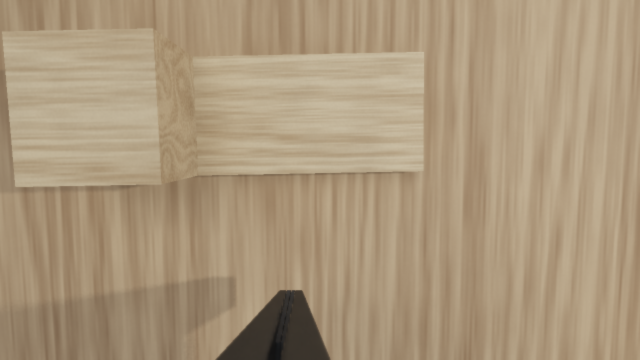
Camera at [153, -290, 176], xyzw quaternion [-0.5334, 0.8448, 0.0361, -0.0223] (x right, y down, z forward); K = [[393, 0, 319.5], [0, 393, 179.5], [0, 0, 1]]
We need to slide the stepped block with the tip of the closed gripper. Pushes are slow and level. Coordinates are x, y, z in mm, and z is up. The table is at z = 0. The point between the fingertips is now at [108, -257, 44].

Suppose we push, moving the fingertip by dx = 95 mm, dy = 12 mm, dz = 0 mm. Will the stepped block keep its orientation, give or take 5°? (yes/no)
yes
